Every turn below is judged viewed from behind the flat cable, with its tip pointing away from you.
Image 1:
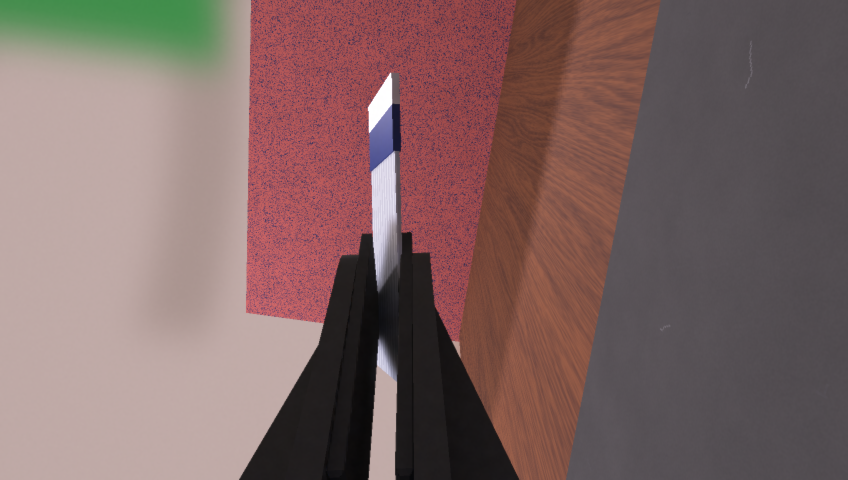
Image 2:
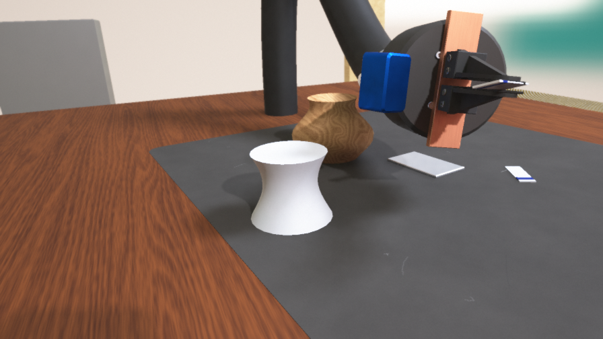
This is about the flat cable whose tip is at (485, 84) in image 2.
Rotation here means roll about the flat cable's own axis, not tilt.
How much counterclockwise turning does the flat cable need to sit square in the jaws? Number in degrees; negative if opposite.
+18
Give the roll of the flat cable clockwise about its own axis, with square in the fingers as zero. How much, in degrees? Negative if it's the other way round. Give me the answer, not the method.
+18
